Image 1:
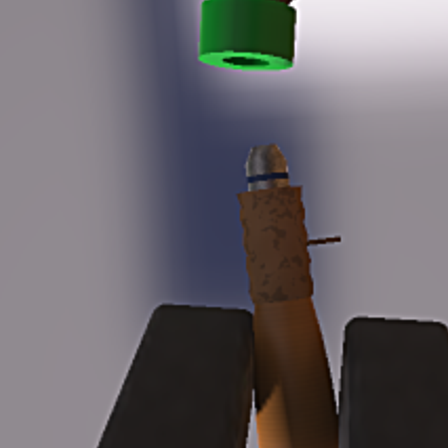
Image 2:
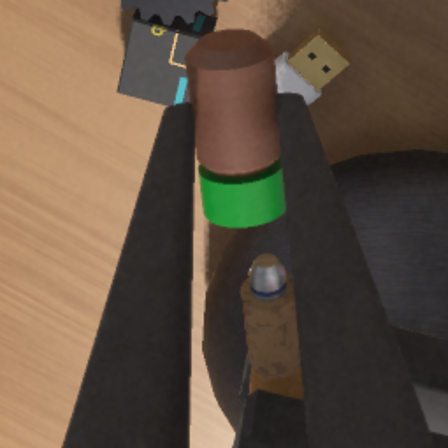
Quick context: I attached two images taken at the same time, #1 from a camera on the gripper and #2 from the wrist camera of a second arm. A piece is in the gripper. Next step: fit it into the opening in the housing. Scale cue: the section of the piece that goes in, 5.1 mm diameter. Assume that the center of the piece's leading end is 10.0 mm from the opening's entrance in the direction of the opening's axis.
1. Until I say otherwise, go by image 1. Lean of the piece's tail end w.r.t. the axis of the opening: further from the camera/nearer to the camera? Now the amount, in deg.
further, 1 deg

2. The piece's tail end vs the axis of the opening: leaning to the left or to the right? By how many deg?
right, 11 deg

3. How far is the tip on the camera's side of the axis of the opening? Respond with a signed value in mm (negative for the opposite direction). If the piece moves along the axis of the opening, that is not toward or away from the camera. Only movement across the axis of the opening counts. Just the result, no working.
1.7

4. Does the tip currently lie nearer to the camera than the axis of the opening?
yes
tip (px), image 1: [264, 146]
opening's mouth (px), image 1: [246, 61]
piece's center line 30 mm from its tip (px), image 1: [293, 390]
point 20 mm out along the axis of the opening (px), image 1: [236, 228]
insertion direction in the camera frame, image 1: [0.06, -0.99, -0.13]
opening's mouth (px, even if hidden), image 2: [245, 206]
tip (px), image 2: [265, 260]
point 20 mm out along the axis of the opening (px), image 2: [259, 335]
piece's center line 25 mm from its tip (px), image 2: [280, 392]
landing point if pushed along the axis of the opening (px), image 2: [259, 195]
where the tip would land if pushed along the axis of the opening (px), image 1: [269, 60]

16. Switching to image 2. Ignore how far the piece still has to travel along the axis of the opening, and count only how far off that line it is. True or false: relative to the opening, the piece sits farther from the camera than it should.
True

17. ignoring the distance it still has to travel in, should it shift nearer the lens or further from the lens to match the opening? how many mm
nearer the lens, 2.6 mm
